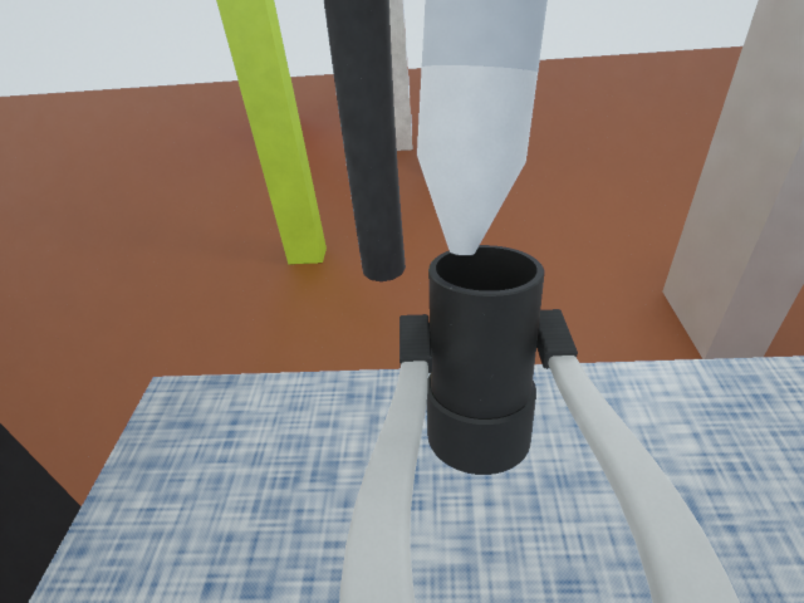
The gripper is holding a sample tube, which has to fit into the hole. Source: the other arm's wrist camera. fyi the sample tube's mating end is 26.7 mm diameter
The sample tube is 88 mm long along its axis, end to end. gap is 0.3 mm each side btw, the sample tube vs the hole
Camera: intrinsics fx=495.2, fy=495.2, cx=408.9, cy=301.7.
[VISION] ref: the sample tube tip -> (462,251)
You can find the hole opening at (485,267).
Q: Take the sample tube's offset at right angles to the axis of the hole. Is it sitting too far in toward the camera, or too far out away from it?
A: Too far in toward the camera

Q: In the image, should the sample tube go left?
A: No

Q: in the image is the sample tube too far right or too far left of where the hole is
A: too far left

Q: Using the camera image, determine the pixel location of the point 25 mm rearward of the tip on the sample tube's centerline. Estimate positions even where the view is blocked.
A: (471,153)

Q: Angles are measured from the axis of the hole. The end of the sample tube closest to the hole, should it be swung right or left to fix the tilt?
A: It should be swung right.

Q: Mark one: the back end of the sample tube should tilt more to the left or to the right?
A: left

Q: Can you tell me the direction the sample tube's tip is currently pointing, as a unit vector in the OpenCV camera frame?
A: [-0.05, 0.93, 0.37]

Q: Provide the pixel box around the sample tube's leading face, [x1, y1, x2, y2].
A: [449, 248, 474, 255]

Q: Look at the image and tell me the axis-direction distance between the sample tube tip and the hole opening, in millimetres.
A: 5.4 mm

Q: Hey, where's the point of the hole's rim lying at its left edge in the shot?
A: (435,266)

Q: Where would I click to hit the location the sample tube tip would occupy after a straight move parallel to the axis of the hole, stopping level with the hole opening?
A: (461,270)

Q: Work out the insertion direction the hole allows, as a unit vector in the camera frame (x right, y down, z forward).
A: [0.04, 0.87, 0.49]

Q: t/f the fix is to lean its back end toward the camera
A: true

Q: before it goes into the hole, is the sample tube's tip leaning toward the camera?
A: yes
